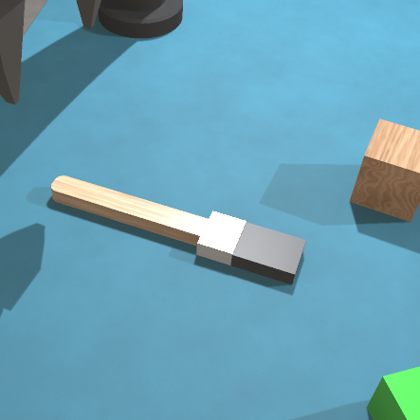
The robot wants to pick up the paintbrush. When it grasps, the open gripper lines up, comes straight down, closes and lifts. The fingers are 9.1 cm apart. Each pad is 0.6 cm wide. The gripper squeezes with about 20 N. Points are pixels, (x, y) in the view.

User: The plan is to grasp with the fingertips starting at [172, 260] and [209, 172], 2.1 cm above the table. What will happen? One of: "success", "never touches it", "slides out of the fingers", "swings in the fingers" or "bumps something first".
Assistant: never touches it
